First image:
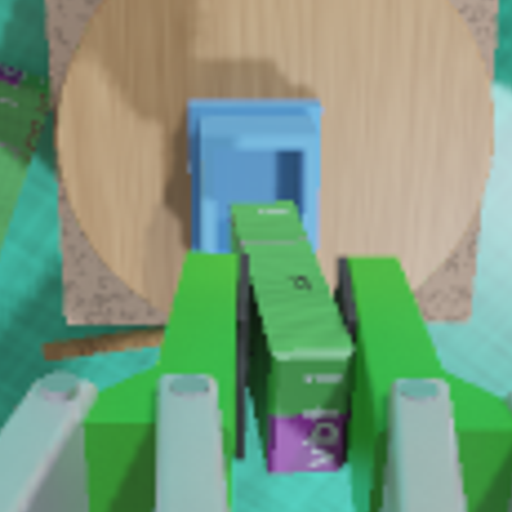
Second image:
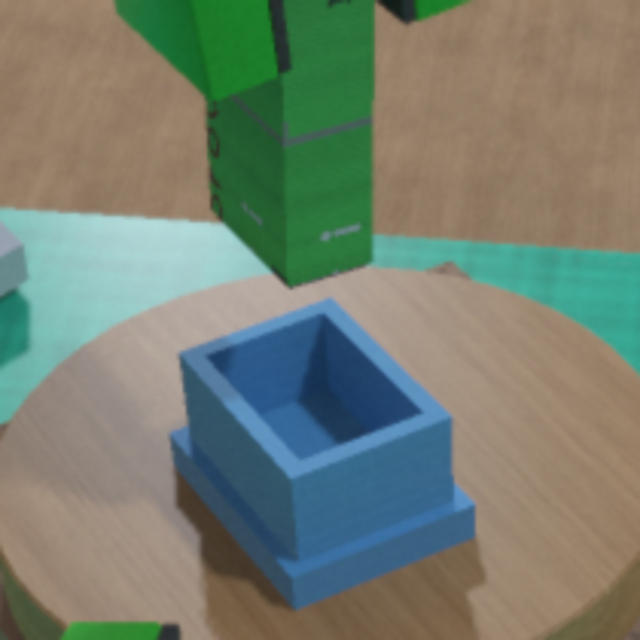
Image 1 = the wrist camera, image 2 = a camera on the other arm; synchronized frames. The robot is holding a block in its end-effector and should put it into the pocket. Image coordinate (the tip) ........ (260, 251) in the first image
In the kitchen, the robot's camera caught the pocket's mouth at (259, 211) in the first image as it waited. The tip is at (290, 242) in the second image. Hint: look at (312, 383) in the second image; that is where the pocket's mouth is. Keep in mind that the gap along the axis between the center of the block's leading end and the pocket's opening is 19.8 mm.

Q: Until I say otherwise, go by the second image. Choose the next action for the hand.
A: Swing the block's rear end 3° to the left, pivoting on its tip. Then slide it straight in.
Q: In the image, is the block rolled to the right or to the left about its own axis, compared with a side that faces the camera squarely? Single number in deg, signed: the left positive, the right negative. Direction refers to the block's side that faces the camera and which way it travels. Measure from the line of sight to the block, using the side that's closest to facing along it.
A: -27
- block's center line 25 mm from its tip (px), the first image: (279, 315)
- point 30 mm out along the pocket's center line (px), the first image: (271, 277)
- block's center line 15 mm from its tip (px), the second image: (287, 120)
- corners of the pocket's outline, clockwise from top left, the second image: (204, 355), (323, 312), (424, 413), (299, 461)
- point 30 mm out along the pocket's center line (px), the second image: (294, 160)
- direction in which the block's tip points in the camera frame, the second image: [0.00, 0.68, 0.73]
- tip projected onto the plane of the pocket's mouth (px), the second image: (302, 385)
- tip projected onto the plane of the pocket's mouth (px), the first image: (253, 210)
